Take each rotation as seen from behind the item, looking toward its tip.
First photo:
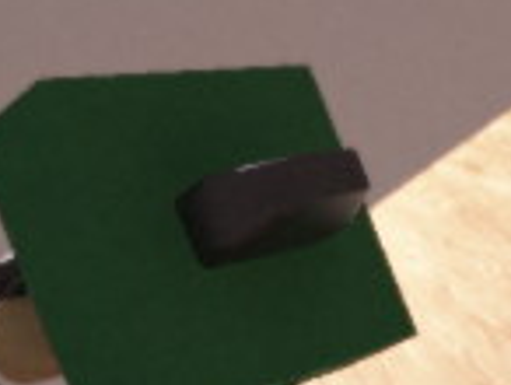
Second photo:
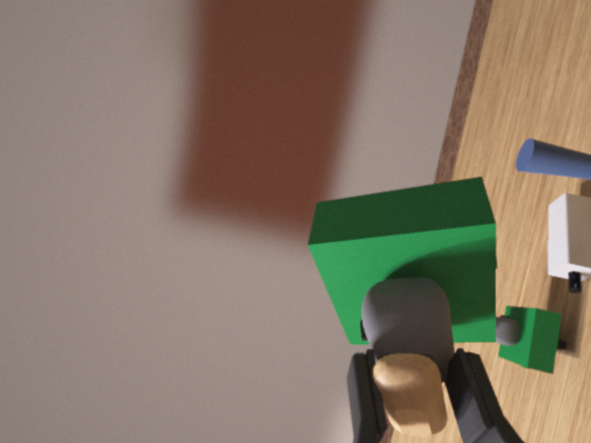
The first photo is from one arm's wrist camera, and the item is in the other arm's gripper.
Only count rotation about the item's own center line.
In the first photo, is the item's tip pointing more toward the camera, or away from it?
Toward
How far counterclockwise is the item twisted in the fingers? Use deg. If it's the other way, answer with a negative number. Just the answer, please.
20
